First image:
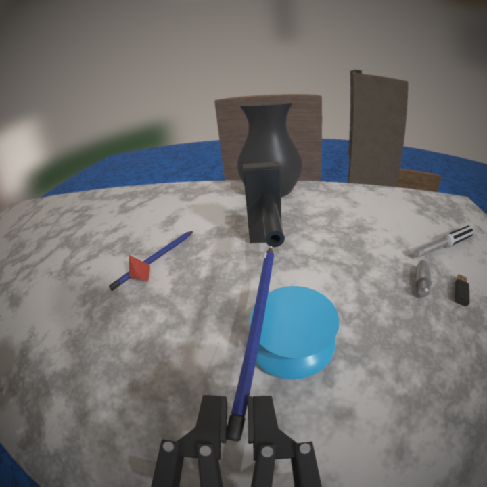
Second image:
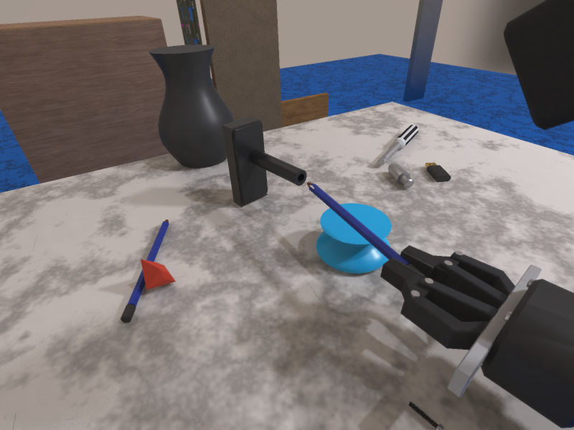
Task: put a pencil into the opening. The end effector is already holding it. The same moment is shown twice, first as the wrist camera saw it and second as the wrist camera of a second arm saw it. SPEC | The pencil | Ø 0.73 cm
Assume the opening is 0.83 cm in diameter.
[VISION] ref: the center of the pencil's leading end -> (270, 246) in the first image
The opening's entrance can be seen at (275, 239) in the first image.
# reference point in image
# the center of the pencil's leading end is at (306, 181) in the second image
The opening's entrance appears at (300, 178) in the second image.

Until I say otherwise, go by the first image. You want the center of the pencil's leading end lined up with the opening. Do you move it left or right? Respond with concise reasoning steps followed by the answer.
Leading end at (270, 246), opening at (275, 239)
Gap along the axis ≈ 11.3 mm
Pushed straight in, it lands at (269, 237)
Its miss has a component of 5.1 px left
Scale that way ≈ 1.3 px/mm
Offset = 5.1 / 1.3 = 3.9 mm
Answer: right
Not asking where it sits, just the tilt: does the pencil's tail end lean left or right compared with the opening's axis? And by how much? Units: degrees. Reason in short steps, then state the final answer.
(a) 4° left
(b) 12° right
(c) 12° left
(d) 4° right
Leading end at (270, 246)
50 mm back along its center line: (261, 302)
If it were straight, that would be at (278, 298)
The difference has a component of 18.2 px left
At about 1.74 px/mm, that's 18.2 / 1.74 = 10.5 mm
Its tail end leans asin(10.5 / 50) = 12° that way, so its leading end points right
Answer: c
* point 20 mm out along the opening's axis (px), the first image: (278, 255)
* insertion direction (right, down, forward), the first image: [0.00, -0.58, 0.81]
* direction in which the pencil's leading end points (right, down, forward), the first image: [0.19, -0.65, 0.73]
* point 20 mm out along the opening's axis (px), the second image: (316, 185)
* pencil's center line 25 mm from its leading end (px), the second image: (323, 196)
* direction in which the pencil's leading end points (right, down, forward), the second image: [-0.51, -0.54, 0.67]
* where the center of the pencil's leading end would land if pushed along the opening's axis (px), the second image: (297, 177)
